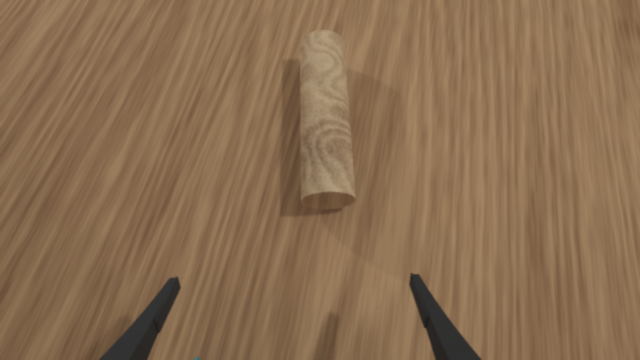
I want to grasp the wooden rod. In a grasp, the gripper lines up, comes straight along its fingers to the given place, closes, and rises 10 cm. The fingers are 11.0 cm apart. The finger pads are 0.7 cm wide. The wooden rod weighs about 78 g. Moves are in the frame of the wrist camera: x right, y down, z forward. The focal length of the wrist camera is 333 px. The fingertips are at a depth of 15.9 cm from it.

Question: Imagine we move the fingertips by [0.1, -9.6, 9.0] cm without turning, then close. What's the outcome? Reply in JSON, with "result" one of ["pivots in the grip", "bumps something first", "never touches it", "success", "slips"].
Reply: {"result": "success"}

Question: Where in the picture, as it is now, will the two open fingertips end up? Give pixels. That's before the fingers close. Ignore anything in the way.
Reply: [231, 116] and [378, 115]

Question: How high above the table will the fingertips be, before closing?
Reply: 1.3 cm
